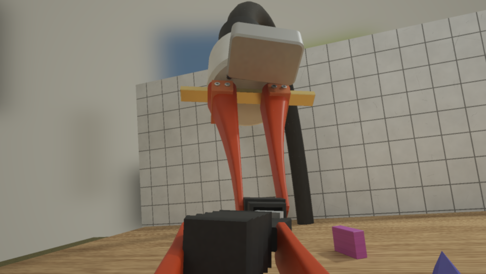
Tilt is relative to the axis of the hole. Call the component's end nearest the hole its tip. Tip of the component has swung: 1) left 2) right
2
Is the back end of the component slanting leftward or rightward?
It slants leftward.
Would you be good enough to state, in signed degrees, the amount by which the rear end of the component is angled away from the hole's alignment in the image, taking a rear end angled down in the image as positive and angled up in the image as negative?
-2°
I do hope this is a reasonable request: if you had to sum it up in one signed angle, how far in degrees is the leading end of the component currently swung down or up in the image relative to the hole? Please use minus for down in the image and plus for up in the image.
-2°
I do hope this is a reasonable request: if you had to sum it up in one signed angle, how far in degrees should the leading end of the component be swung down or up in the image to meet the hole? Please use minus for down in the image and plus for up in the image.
+2°
